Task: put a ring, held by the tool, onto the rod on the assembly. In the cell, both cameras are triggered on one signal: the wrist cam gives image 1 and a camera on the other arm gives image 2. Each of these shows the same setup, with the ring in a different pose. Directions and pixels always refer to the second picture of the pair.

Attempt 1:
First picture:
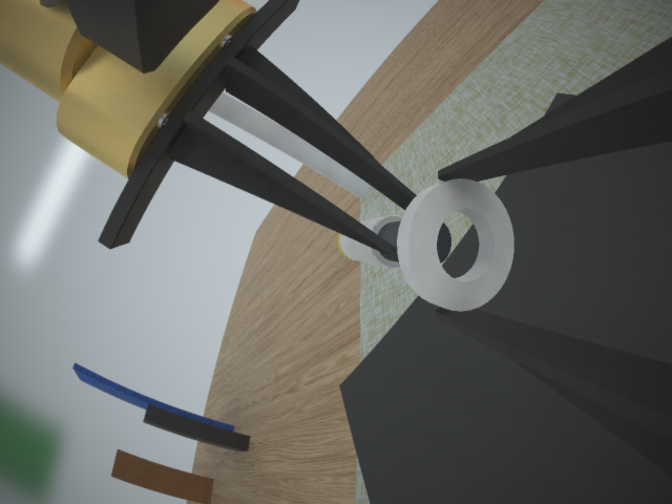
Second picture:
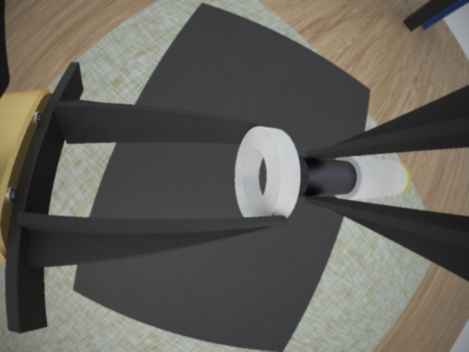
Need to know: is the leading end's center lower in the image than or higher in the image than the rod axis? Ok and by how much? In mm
lower, 0.1 mm
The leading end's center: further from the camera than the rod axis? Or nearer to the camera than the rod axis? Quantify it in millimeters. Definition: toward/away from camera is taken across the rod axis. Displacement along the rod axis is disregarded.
further, 2.1 mm
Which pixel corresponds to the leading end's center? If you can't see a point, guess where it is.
(270, 176)
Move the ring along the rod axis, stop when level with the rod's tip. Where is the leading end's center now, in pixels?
(293, 177)
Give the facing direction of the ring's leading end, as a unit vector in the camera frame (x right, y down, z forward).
[0.93, 0.02, 0.37]
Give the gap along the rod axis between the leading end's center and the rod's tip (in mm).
13.5 mm

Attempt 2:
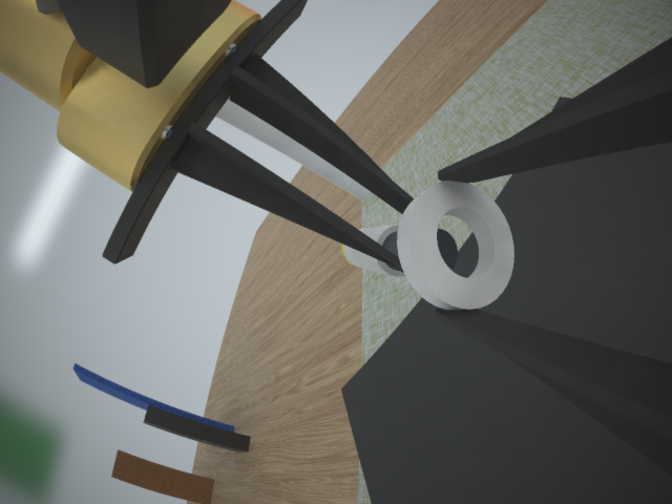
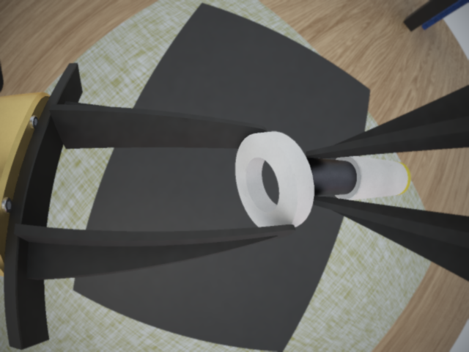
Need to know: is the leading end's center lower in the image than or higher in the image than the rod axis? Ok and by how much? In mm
lower, 2.1 mm
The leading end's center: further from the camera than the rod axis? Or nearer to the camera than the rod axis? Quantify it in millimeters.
nearer, 1.7 mm
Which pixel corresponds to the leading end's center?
(277, 180)
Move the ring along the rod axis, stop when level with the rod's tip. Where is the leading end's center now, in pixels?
(297, 180)
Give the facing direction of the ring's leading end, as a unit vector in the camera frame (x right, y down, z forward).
[0.87, -0.20, 0.45]
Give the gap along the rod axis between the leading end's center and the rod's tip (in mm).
12.3 mm

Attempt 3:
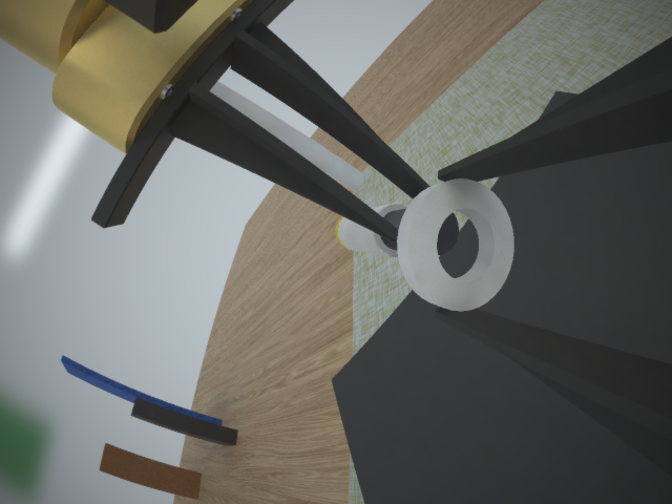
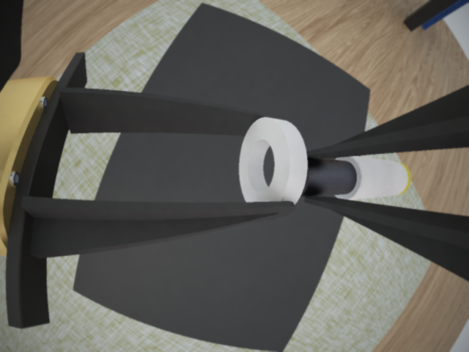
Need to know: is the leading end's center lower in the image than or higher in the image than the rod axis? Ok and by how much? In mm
higher, 4.8 mm
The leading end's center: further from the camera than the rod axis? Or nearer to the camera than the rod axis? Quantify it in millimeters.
further, 3.3 mm
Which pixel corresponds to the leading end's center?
(276, 166)
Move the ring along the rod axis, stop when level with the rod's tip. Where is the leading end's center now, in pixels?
(292, 167)
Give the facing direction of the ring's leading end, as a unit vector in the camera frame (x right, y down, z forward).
[0.92, 0.02, 0.40]
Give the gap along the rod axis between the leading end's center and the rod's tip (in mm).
10.0 mm

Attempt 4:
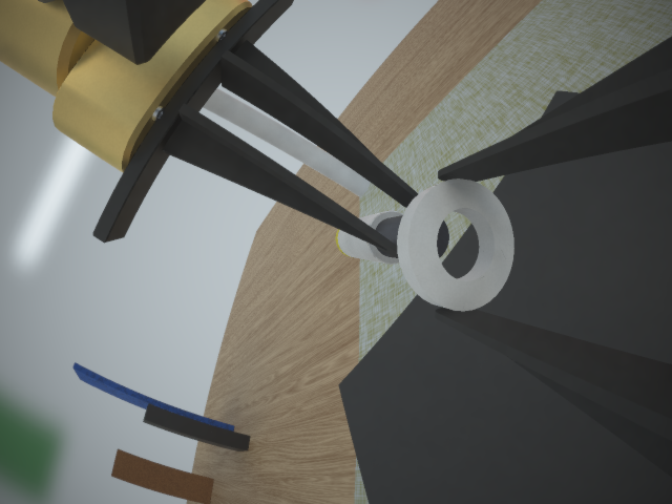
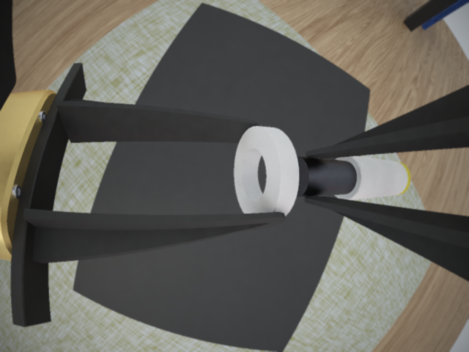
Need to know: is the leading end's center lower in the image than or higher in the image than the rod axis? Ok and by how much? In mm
higher, 0.9 mm
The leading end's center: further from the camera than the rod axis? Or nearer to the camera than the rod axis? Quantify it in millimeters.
further, 4.9 mm
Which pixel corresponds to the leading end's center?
(269, 174)
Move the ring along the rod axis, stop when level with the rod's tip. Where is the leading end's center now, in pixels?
(290, 174)
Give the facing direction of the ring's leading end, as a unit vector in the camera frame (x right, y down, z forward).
[0.92, -0.03, 0.39]
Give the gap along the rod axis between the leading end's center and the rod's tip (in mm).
12.5 mm
